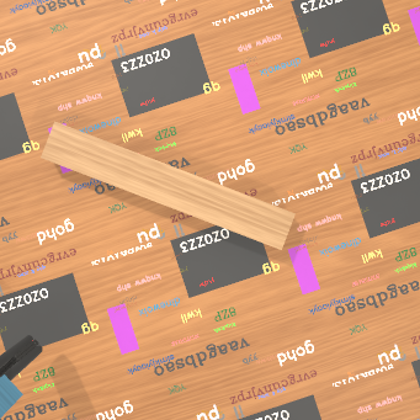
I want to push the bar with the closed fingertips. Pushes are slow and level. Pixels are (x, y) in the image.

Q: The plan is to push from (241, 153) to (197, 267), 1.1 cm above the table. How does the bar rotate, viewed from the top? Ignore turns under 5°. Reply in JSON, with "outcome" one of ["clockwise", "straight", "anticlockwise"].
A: {"outcome": "clockwise"}
